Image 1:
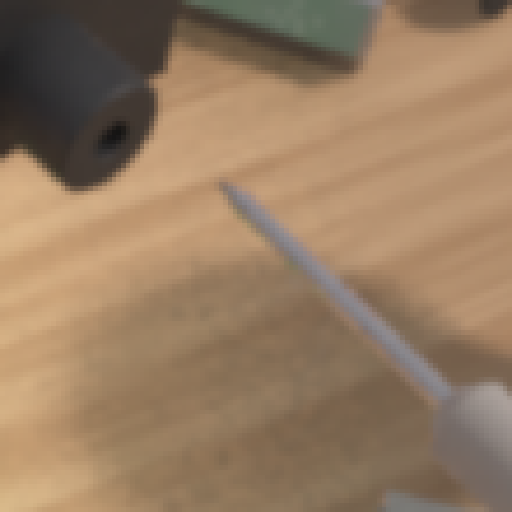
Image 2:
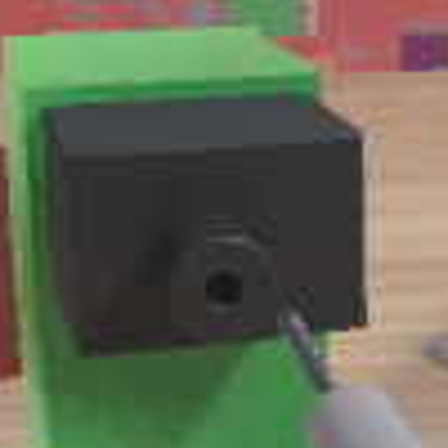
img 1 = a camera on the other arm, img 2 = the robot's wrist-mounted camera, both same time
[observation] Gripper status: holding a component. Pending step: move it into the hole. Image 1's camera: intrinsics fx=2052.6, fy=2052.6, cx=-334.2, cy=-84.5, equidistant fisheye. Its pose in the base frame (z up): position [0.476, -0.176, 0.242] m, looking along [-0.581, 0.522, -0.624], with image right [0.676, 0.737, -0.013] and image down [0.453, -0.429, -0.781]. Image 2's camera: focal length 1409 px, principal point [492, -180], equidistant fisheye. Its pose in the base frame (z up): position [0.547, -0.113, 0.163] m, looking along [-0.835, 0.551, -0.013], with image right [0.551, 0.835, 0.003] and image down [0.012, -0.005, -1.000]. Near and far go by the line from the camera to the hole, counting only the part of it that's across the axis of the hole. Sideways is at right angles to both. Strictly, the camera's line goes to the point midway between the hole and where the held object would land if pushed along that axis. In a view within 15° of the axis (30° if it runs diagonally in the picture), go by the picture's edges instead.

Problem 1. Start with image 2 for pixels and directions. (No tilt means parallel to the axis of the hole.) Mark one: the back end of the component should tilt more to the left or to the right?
right

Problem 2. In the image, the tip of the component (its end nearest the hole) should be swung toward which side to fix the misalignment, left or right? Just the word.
left

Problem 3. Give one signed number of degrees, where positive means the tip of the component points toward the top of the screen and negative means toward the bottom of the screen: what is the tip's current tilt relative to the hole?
-3
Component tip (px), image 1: [219, 181]
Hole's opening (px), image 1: [112, 140]
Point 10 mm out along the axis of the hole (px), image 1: [183, 203]
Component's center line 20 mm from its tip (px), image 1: [358, 315]
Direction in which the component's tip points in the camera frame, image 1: [-0.45, -0.51, 0.73]
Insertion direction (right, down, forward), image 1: [-0.54, -0.52, 0.66]
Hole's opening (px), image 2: [223, 291]
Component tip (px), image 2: [282, 311]
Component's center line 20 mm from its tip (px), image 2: [318, 373]
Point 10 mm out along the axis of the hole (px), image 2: [244, 320]
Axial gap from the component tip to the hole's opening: 10.3 mm
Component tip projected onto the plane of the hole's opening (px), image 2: [258, 282]
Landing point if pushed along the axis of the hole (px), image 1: [145, 117]
